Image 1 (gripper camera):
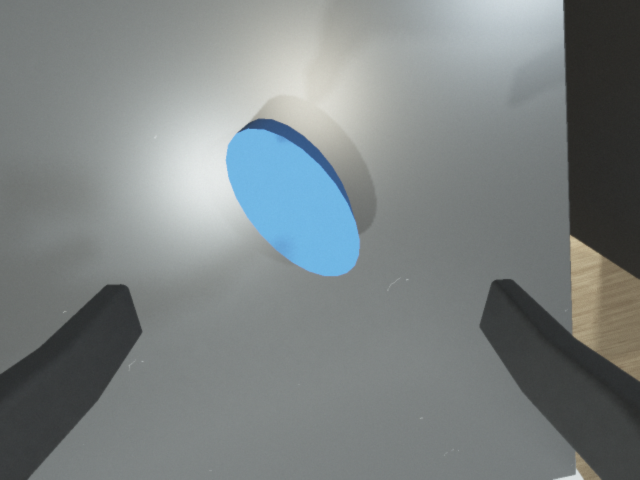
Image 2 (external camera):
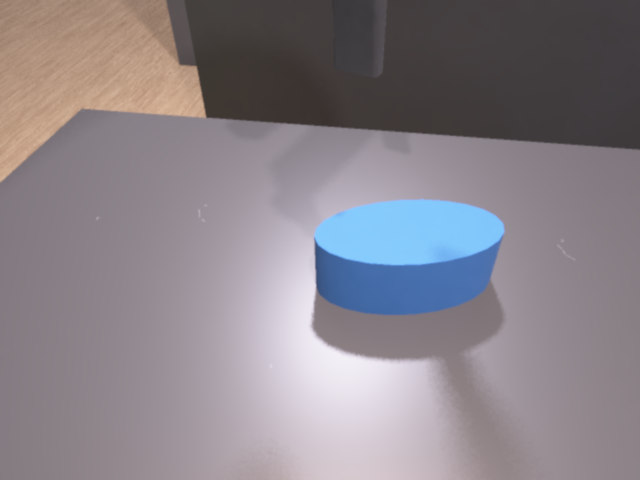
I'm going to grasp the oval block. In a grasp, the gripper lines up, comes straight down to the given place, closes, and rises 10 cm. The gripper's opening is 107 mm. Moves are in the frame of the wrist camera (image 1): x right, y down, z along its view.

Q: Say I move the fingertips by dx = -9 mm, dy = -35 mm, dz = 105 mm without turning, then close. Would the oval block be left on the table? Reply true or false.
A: true

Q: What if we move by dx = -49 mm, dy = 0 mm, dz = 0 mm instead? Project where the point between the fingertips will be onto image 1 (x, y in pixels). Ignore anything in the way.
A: (153, 308)

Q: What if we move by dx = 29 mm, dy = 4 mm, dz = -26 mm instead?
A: (436, 347)
